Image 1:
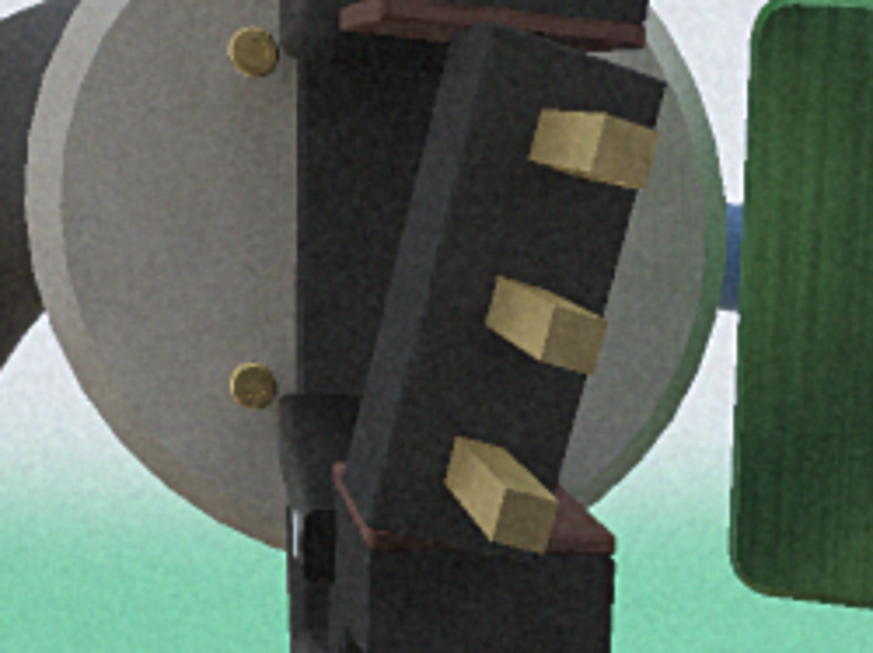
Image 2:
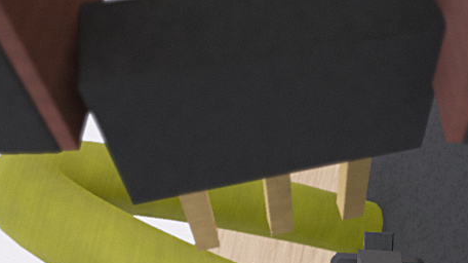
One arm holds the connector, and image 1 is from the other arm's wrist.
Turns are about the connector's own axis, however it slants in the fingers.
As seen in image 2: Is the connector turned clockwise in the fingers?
no

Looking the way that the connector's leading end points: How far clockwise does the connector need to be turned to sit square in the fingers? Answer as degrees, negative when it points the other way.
13

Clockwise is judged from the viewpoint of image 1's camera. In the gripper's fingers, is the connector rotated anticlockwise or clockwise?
clockwise
